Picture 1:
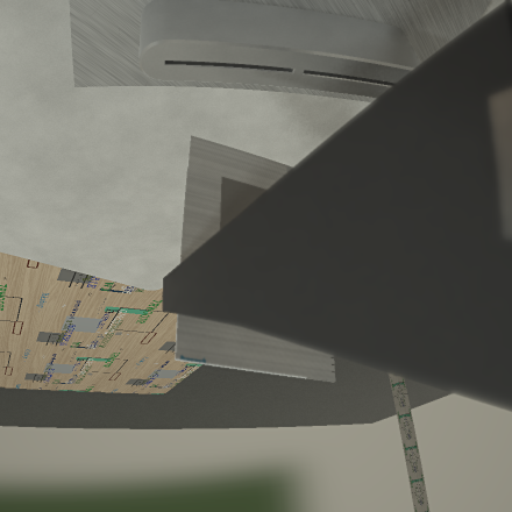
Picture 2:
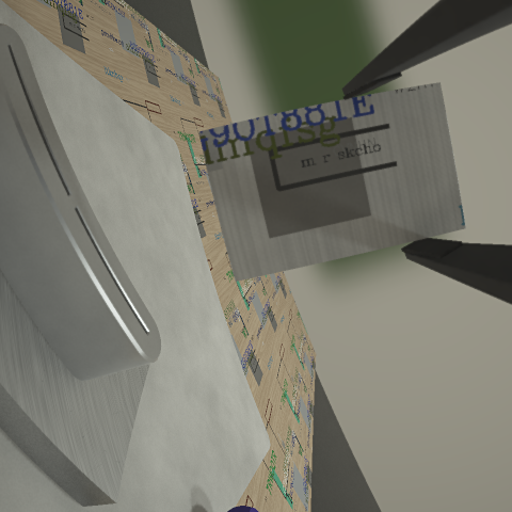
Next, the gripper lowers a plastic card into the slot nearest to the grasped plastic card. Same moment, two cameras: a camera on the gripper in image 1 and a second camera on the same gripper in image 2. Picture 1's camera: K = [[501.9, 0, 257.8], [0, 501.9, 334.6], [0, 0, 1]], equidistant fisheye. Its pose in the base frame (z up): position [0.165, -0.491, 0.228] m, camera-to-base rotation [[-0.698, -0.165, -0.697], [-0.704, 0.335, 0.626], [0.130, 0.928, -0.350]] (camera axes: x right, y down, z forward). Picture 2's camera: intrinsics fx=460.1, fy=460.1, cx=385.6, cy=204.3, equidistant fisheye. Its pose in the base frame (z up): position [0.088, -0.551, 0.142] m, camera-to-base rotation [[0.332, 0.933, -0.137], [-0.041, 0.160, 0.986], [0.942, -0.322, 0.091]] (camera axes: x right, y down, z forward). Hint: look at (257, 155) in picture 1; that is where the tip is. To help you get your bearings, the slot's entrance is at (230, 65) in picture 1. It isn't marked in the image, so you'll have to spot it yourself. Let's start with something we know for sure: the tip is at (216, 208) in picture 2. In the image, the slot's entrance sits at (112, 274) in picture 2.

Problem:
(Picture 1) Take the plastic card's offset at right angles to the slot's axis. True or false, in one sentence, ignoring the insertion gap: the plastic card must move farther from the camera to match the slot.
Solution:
False, it must not move farther from the camera.
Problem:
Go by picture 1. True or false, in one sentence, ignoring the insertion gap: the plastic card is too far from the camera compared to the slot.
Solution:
True, it is too far from the camera.
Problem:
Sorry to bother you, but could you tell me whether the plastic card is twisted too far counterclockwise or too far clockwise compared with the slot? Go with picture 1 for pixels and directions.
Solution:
Clockwise
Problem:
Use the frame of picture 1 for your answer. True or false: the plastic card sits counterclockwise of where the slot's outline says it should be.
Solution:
False.
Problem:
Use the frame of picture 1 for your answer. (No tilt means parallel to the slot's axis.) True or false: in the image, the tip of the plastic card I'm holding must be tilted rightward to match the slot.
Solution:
False
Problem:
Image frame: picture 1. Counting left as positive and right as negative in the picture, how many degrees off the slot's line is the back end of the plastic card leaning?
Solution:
6°
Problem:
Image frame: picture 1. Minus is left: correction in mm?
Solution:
-4.3 mm
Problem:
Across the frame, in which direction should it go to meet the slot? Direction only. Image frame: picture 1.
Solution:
left
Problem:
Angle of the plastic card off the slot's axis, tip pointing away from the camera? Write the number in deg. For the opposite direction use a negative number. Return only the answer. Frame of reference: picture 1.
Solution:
2
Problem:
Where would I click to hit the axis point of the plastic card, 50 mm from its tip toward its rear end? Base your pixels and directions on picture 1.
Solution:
(259, 267)
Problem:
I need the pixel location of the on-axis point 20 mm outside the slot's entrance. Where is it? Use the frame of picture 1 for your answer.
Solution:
(235, 95)
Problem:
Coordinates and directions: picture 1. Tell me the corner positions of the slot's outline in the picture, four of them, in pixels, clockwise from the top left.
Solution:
(166, 61), (293, 69), (291, 72), (165, 64)
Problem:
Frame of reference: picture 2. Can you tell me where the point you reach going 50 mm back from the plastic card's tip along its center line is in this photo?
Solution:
(355, 176)
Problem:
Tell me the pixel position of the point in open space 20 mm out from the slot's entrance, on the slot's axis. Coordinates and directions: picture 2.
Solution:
(157, 258)
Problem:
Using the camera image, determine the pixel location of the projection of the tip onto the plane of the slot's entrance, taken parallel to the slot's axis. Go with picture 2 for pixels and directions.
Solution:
(109, 247)
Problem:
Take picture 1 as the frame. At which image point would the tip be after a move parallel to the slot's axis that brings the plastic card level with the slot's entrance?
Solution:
(243, 81)
